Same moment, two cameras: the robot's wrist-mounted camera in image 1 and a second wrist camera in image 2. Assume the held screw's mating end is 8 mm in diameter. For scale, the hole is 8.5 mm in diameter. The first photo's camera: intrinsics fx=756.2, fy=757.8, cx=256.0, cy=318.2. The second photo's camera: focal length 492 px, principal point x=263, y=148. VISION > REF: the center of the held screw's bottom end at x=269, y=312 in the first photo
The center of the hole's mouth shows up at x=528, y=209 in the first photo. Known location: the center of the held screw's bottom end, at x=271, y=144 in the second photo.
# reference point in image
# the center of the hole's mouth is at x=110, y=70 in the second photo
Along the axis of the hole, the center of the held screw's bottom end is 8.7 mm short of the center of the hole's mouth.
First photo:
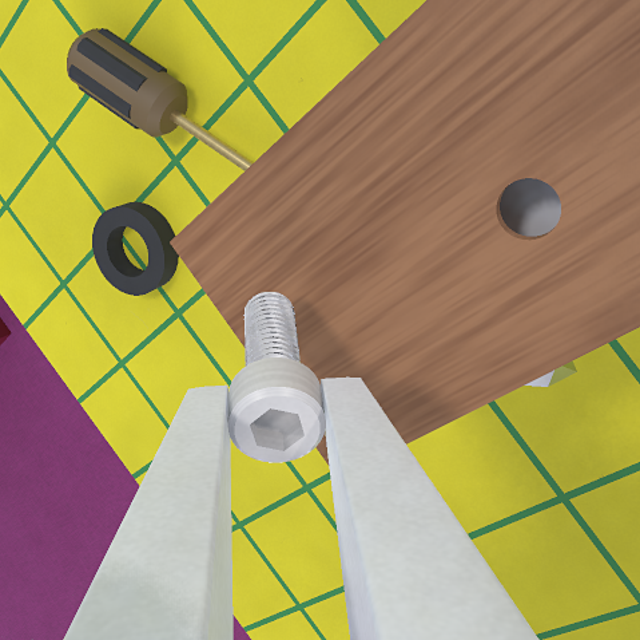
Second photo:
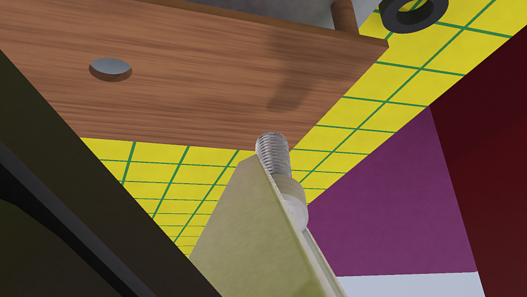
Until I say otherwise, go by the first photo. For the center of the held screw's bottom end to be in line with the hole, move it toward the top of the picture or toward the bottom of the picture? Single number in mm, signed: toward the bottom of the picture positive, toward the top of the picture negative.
-18.8
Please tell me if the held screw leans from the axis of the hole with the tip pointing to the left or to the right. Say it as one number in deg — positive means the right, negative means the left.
-30
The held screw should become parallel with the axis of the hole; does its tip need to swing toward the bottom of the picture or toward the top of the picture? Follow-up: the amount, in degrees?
10 degrees down
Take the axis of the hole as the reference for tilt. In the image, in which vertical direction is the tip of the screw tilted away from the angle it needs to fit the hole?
Up
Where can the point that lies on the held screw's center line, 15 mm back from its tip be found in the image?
x=273, y=368
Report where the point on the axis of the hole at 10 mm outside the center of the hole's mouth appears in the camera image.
x=511, y=226
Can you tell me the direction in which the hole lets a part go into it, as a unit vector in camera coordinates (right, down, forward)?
[0.50, -0.33, 0.80]
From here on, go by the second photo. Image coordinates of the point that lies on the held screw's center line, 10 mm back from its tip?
x=273, y=167
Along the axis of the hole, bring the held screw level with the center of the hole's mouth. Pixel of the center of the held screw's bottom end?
x=267, y=113
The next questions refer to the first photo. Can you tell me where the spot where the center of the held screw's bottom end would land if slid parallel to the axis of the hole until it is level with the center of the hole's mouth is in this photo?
x=294, y=295
